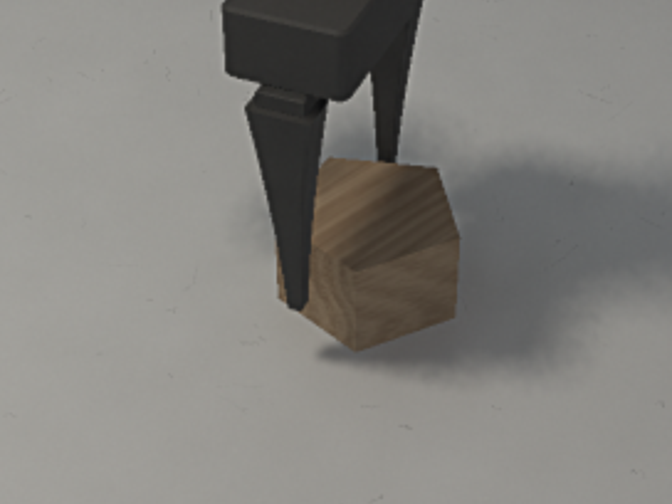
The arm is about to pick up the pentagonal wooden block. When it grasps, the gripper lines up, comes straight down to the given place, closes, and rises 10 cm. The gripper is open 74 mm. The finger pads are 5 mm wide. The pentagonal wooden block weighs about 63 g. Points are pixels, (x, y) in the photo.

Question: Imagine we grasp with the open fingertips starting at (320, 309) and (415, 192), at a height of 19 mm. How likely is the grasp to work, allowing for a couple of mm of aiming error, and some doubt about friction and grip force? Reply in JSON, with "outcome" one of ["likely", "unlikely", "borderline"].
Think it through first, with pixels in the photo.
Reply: Way in: clear.
The fingers overlap it by 19 mm from their tips.
Width at the pads: 59 mm
Once gripped, the pads press on it about 20° from head-on.
Weight: about 63 g
Center of mass: (370, 249), 1 mm horizontally from the middle of where it's gripped
The pads can hold that.
Answer: {"outcome": "likely"}
